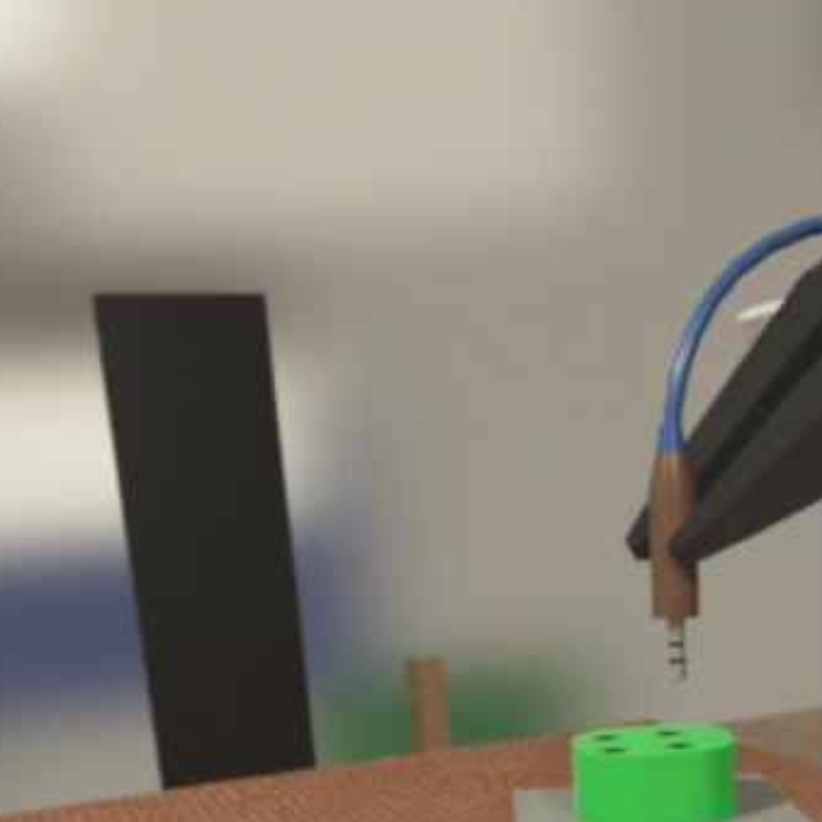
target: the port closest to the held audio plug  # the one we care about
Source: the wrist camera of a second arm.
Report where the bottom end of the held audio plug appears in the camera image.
[677, 681]
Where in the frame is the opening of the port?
[668, 733]
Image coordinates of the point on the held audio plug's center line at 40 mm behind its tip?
[672, 491]
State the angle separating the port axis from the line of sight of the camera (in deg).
79 deg
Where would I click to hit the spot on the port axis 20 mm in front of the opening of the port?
[665, 642]
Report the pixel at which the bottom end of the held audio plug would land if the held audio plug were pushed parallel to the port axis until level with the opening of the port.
[679, 732]
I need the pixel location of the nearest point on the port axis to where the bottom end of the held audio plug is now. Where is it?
[666, 682]
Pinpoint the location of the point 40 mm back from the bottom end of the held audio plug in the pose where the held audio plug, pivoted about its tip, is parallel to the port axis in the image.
[672, 491]
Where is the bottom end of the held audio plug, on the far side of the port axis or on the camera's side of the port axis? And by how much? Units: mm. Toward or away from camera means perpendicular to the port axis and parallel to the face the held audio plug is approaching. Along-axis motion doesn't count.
Can't tell exactly from this view: probably between 2.0 mm to the camera's side and 10.0 mm to the far side. A closer look or another angle would help.
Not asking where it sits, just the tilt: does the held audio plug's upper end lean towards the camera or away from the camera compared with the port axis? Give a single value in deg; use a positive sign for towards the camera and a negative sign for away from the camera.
0
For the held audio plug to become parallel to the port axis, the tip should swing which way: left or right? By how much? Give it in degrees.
0 deg
